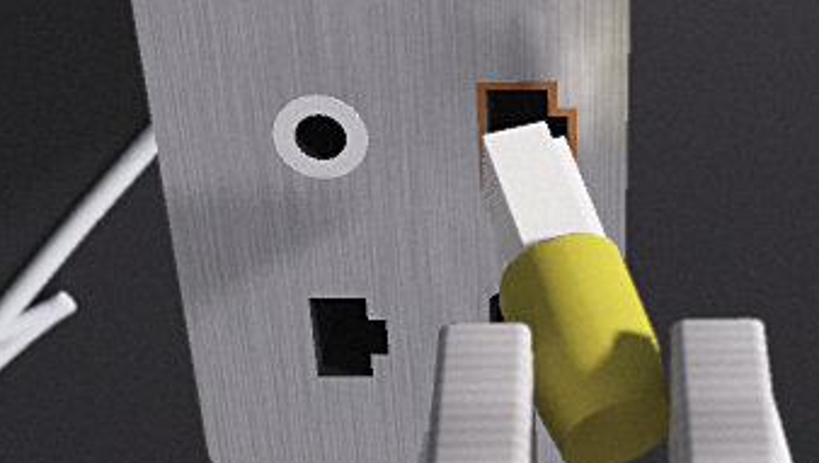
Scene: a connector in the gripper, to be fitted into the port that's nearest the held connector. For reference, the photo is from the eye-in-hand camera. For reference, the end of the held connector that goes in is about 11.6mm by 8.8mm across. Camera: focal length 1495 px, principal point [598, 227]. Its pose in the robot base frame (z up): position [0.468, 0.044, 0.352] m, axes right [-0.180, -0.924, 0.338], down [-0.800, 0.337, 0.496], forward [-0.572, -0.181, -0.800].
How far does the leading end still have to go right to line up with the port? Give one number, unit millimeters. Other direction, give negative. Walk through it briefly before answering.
Leading end at [512, 161], port at [518, 137]
Gap along the axis ≈ 10.7 mm
Pushed straight in, it lands at [516, 114]
Its miss has a component of 3.3 px left
Scale that way ≈ 8.95 px/mm
Offset = 3.3 / 8.95 = 0.4 mm
Answer: 0.4

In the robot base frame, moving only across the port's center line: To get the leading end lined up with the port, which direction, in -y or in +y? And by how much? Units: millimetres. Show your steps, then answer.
Move right ≈ 0.4 mm, along [-0.27, -0.91, 0.32]
Move away from the camera ≈ 2.8 mm, along [-0.96, 0.28, -0.03]
y: 0.4 × -0.91 + 2.8 × 0.28 = 0.4 mm
Answer: +y, 0.4 mm

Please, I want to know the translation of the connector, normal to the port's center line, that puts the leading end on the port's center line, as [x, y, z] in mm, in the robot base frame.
[-2.8, 0.4, 0.0]

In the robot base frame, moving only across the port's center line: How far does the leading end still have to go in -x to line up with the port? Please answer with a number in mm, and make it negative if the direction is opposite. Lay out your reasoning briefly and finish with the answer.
Move right ≈ 0.4 mm, along [-0.27, -0.91, 0.32]
Move away from the camera ≈ 2.8 mm, along [-0.96, 0.28, -0.03]
x: 0.4 × -0.27 + 2.8 × -0.96 = -2.8 mm
Answer: 2.8

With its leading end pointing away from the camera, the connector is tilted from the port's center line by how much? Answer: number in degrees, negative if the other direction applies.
-22

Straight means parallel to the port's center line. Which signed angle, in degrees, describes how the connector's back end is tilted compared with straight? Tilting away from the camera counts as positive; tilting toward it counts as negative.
+22°

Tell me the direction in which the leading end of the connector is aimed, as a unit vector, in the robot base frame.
[0.38, -0.06, -0.92]

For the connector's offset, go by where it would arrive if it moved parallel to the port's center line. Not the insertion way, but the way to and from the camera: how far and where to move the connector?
2.8 mm farther from the camera

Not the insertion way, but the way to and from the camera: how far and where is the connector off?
2.8 mm too close to the camera

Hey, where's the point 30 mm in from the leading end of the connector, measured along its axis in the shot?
[605, 402]

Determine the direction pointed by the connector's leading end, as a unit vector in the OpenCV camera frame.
[-0.32, -0.78, 0.53]

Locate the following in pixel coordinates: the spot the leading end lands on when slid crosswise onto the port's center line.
[514, 185]
